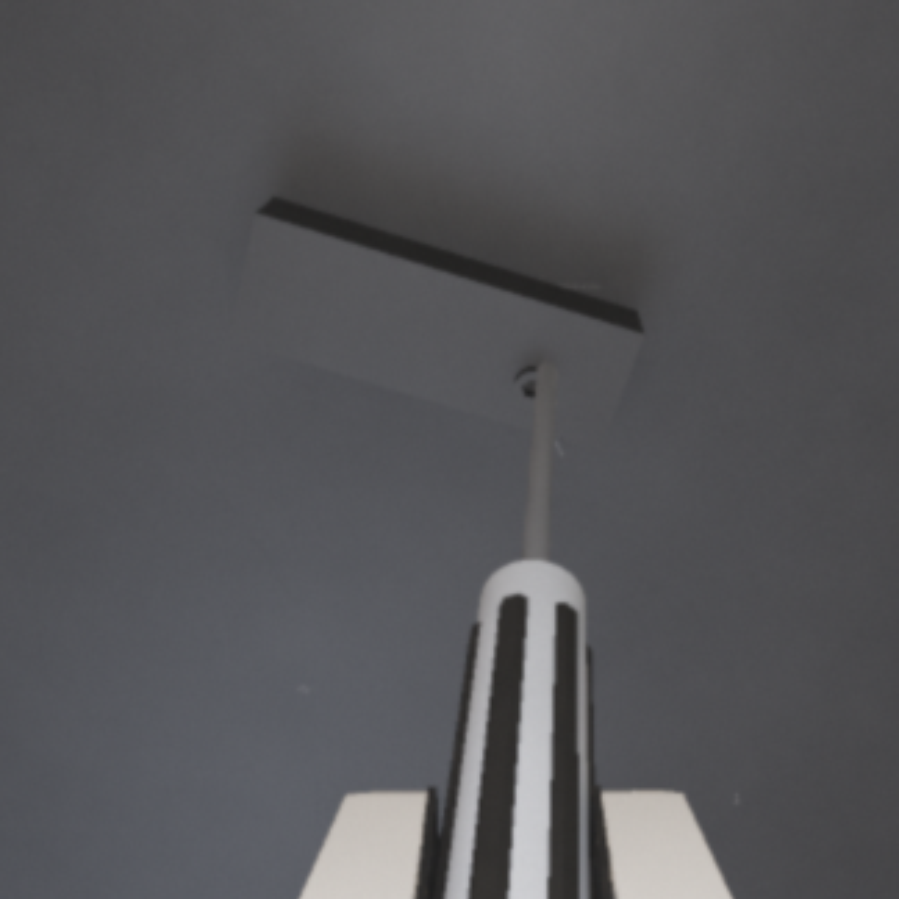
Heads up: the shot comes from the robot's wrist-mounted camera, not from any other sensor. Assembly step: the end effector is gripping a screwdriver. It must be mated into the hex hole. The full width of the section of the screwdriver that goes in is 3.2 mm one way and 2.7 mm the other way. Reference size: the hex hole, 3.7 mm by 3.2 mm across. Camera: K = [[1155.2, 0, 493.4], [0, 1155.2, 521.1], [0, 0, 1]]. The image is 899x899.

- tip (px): (546, 370)
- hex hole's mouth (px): (532, 389)
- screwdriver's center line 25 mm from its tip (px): (543, 434)
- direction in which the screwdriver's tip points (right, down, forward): [0.06, -0.47, 0.88]
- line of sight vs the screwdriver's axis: 21 deg
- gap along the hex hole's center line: 15.4 mm
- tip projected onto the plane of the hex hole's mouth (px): (546, 341)
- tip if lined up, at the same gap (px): (532, 421)
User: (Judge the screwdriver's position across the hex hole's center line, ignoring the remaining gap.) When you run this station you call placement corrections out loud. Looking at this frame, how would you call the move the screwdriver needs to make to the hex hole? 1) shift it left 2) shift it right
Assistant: 1
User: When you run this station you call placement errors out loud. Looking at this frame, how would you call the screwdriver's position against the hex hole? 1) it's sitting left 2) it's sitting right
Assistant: 2
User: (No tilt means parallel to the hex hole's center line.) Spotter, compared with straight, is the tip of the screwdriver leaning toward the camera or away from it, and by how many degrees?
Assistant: Toward the camera, 2°
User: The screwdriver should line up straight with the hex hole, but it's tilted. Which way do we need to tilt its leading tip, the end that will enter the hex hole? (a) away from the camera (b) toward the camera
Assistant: a
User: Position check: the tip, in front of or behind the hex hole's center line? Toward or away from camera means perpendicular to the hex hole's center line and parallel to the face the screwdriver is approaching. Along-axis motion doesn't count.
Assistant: in front
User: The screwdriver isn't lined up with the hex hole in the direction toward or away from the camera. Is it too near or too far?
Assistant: Too near
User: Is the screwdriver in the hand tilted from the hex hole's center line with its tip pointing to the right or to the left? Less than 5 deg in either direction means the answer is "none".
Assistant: none
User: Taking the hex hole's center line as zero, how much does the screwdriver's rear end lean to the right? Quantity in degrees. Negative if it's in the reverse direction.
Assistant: -2
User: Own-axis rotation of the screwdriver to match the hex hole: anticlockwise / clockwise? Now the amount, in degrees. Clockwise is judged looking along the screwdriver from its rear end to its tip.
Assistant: Hard to tell from this view: probably between 22 deg clockwise and 16 deg anticlockwise. I'd look again from closer, or from another side.
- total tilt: 3 deg
